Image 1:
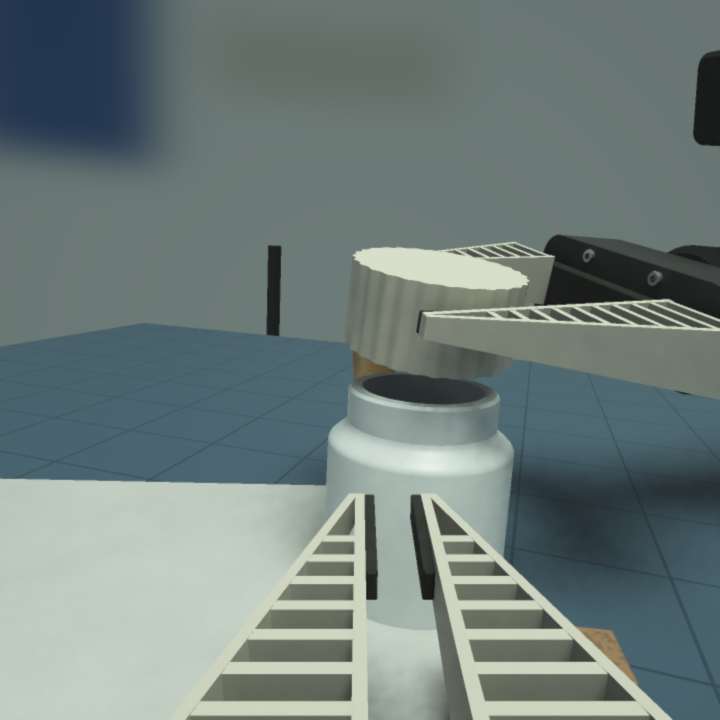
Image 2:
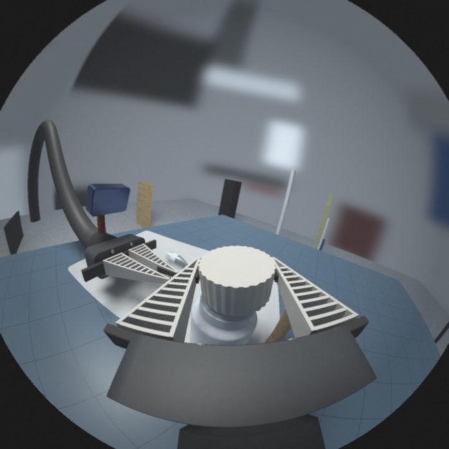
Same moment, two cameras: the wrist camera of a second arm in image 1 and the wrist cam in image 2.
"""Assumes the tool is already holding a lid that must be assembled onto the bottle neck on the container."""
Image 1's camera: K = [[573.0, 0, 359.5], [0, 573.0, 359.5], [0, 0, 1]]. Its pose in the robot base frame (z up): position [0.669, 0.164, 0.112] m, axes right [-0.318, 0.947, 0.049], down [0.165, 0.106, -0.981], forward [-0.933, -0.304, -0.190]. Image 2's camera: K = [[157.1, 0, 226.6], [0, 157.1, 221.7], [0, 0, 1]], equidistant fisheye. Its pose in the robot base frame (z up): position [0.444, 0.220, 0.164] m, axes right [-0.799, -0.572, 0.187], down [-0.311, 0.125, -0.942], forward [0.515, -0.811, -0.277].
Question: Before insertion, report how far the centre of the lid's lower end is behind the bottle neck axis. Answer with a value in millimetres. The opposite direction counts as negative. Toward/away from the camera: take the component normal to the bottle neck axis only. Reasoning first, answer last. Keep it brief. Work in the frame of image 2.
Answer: Image 2: lower end at [236, 290], bottle neck at [229, 300]
Image 1: lower end at [426, 345], bottle neck at [423, 387]
Let g be the gap along the axis, d the offset away from image 2's camera, and s the offset to the right in image 2
s ≈ 3.2 mm
In image 2 it looks 9.4 mm out along the axis: 0.72 g + 0.69 d - 0.01 s = 9.4
In image 1 it looks 0.0 mm across the axis (right is positive): -0.98 d - 0.2 s = 0.0
Solving: g = 13.7 mm, d = -0.7 mm
Answer: -0.7

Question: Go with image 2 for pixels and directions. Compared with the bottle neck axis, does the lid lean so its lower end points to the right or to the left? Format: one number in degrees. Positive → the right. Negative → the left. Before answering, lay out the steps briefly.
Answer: Lower end at [236, 290]
20 mm back along its center line: [236, 270]
If it were straight, that would be at [241, 270]
The difference has a component of 4.8 px to the left
At about 1.34 px/mm, that's 4.8 / 1.34 = 3.6 mm
Its back end leans asin(3.6 / 20) = 10° that way, so its lower end points to the right
Answer: 10

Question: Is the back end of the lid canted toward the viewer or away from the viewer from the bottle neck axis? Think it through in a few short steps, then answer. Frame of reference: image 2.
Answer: If it were straight, the lid would be seen about 51° from end-on
It's seen about 48° from end-on
Its back end leans 51 - 48 = 3° toward the viewer, so its lower end points away from the viewer
Answer: Toward

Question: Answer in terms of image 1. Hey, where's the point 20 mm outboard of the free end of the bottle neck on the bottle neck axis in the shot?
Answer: [427, 328]

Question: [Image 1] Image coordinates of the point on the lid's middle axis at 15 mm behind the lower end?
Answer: [434, 302]

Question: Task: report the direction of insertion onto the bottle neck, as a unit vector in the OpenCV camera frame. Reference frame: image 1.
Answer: [-0.05, 0.98, 0.19]

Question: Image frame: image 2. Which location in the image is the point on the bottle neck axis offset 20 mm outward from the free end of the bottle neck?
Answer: [234, 282]

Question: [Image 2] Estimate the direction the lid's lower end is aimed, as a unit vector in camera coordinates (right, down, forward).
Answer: [0.00, 0.95, 0.30]

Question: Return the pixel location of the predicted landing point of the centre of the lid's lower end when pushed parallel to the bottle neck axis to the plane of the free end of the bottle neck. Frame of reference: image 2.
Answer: [232, 301]

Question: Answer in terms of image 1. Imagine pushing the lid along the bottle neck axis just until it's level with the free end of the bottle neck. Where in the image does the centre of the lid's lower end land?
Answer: [423, 385]

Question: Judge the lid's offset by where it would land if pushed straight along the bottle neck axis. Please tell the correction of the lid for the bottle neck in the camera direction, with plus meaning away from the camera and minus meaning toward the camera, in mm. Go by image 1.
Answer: -3.3 mm

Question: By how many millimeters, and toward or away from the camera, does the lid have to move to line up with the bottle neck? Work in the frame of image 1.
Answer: 3.3 mm toward the camera.
